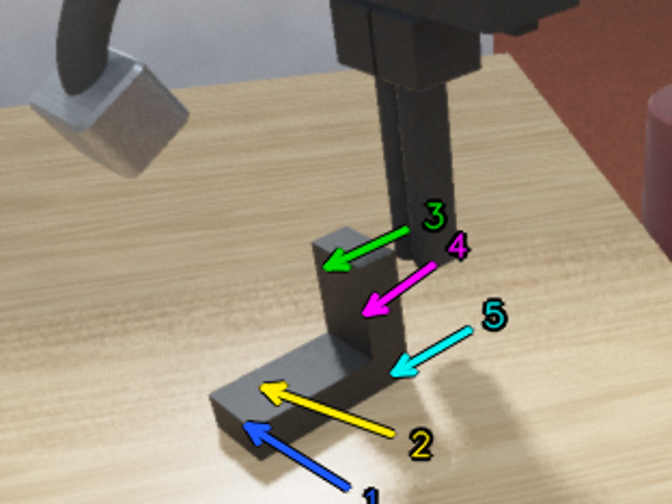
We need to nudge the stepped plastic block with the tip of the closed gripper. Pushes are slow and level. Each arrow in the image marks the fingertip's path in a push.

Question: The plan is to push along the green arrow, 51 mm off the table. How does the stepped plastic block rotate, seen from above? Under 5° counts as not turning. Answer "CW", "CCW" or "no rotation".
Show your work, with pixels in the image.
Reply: The push goes from (405, 229) to (328, 266).
In the image, it goes mostly left.
The center of mass is at (331, 349). Projected to the push's height, it's at (320, 287).
The push's line passes above the center of mass.
Pushing left, above the center of mass, turns it counterclockwise.
Answer: CCW
